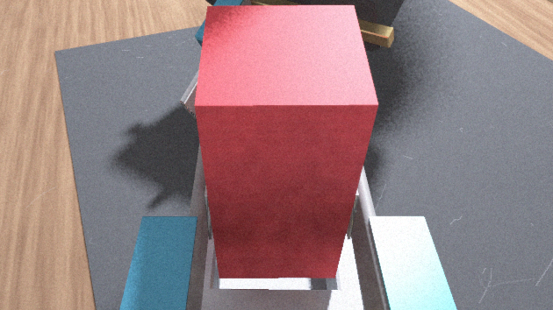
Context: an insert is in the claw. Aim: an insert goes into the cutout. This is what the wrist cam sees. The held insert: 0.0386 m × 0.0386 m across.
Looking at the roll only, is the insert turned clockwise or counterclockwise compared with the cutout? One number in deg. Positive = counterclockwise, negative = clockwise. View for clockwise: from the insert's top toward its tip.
1
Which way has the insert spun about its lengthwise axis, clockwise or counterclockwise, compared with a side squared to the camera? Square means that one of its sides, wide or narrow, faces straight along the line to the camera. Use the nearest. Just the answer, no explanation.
counterclockwise
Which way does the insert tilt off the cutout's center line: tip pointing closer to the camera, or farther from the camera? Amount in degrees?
8° farther
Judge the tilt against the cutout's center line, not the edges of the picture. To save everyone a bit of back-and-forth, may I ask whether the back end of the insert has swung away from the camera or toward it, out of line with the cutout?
Toward
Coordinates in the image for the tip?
(275, 228)
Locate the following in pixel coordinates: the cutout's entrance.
(274, 238)
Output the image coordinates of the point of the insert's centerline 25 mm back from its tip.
(277, 186)
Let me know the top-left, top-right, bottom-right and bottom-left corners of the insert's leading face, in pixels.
(224, 186), (324, 186), (335, 278), (219, 278)
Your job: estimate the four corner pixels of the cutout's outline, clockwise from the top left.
(221, 196), (326, 197), (338, 288), (212, 286)
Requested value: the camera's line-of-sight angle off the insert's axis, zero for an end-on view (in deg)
33
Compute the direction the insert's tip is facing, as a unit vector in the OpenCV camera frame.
[0.01, 0.66, 0.75]
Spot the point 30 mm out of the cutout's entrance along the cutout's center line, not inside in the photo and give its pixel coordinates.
(276, 179)
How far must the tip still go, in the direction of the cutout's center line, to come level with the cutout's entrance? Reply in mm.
4.8 mm
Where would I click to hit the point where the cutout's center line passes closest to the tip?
(274, 229)
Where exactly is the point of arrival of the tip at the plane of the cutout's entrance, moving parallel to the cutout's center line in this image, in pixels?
(275, 237)
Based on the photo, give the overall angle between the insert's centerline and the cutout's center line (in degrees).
8
